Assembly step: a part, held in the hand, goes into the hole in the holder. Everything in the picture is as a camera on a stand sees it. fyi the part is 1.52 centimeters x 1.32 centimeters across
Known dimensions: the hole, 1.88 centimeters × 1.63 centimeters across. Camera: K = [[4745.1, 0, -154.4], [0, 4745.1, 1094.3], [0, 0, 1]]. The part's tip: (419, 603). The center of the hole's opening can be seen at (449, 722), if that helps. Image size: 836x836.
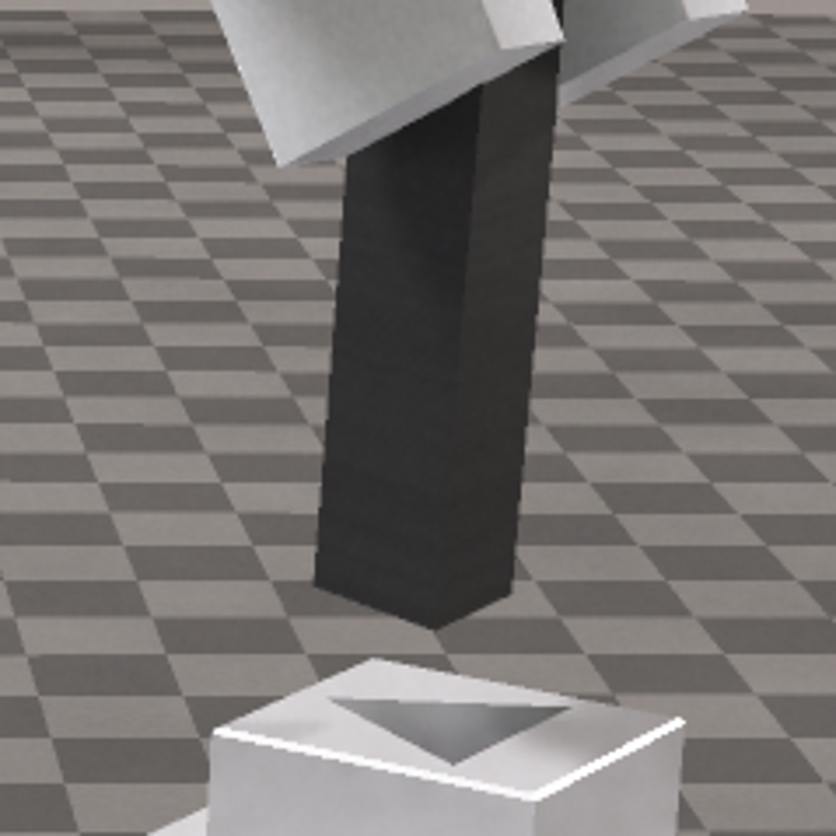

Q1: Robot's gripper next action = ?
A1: Swing the part's top 2° toward the camera, pivoting on its leading end. Roll it 6° clockwise, as seen from its top. Move the part 2.8 mm right and 3.5 mm toward the camera. Then guide it straight in.
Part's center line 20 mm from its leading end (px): (442, 339)
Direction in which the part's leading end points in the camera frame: [-0.04, 0.94, 0.33]
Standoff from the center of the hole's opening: 8.2 mm
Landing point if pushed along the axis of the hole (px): (413, 708)
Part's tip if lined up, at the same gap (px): (456, 617)
